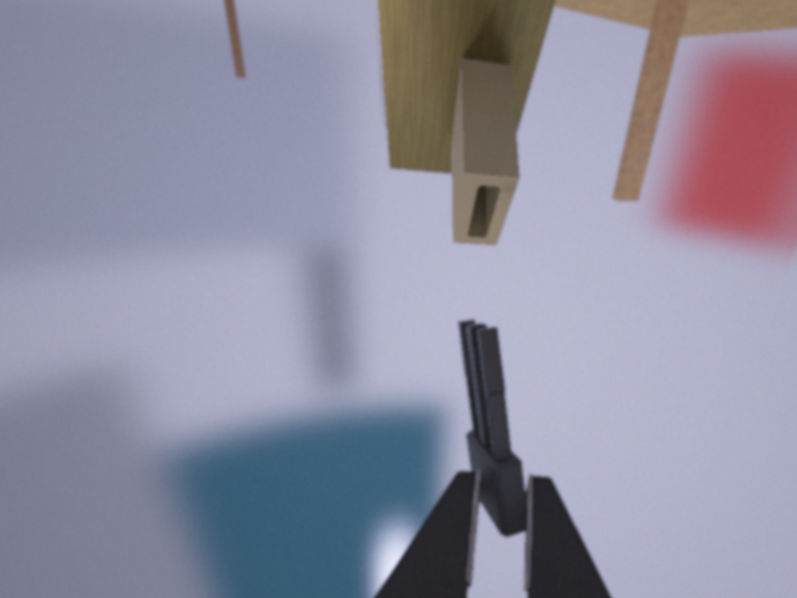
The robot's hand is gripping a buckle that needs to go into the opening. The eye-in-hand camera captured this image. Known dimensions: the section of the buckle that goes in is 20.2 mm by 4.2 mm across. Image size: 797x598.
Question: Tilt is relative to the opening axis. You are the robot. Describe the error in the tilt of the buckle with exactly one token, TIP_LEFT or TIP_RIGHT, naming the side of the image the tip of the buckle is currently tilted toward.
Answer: TIP_LEFT
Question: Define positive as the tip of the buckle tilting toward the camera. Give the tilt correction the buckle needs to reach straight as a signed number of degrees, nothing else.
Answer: -30
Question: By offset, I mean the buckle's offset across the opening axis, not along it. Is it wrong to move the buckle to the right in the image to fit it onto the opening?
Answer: No
